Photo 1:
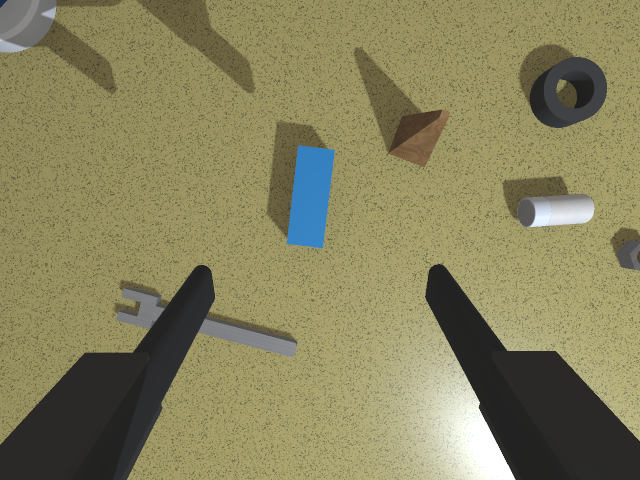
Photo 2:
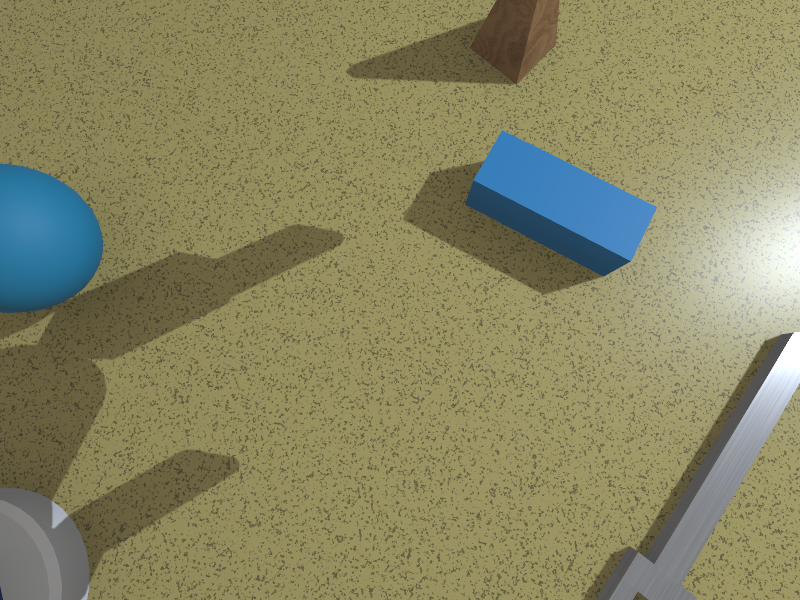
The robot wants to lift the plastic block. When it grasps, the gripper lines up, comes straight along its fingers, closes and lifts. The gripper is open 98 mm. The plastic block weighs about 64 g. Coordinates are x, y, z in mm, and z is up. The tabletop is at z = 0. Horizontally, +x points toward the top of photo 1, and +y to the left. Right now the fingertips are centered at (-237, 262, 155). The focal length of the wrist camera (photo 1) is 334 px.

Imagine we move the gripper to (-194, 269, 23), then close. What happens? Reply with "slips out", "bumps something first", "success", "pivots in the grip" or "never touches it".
success
